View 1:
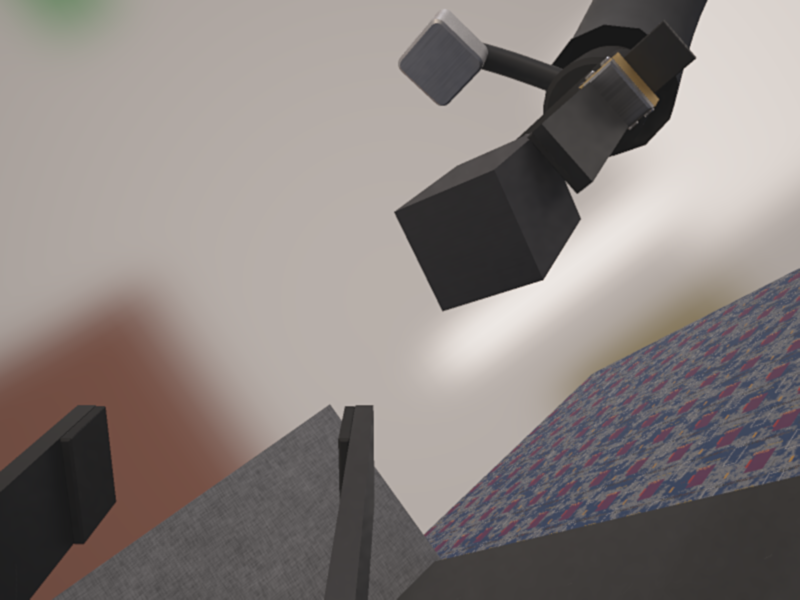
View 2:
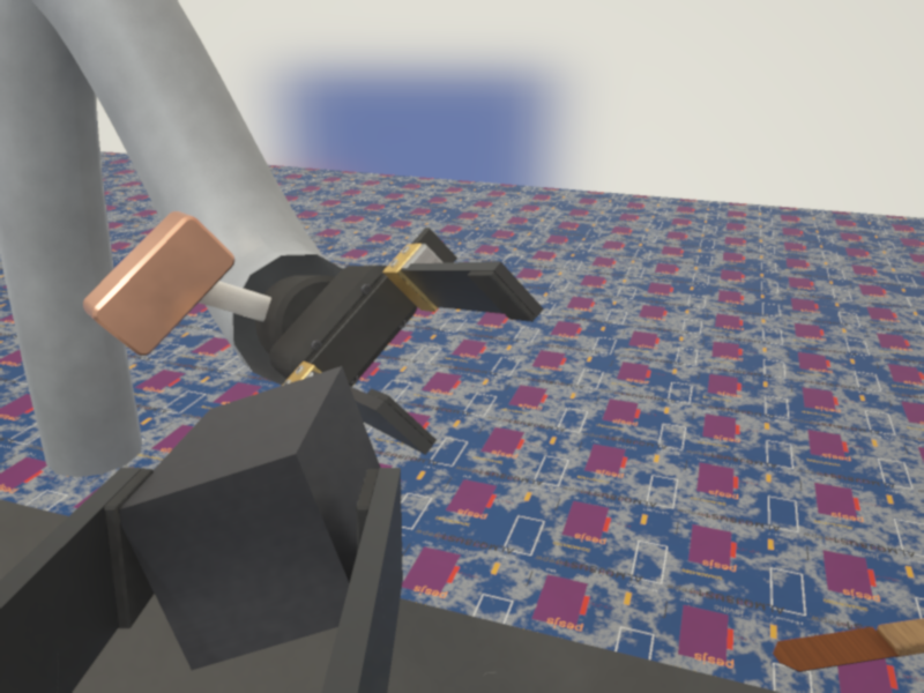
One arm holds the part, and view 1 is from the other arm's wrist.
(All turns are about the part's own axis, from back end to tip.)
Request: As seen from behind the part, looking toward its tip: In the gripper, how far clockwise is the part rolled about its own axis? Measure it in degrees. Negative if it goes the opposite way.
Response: -18.4
